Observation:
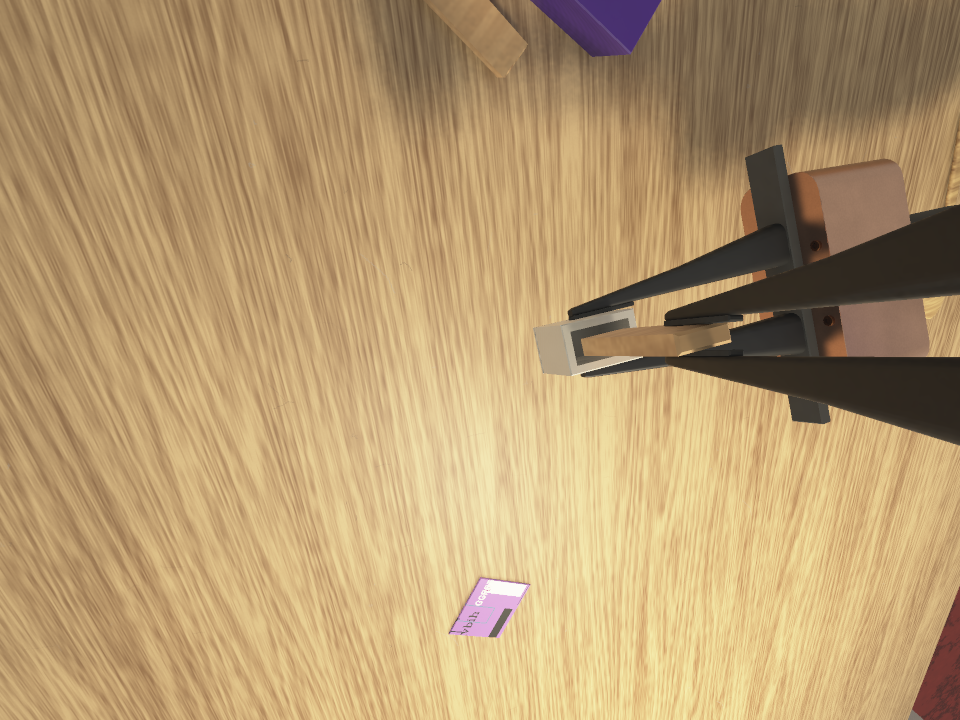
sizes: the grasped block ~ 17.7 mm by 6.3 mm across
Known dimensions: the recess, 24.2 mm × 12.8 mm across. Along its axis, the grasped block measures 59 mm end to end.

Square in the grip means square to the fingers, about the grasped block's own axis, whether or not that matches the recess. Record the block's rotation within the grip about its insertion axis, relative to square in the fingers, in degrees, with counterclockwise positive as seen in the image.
+12.3°

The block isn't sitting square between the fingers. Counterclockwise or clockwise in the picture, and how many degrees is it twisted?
Counterclockwise, 12.3°

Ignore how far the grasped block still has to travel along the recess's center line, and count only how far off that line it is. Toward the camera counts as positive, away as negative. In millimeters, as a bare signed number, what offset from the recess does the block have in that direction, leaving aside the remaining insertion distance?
0.8

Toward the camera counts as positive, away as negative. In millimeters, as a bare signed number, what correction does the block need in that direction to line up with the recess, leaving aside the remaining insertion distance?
-0.8
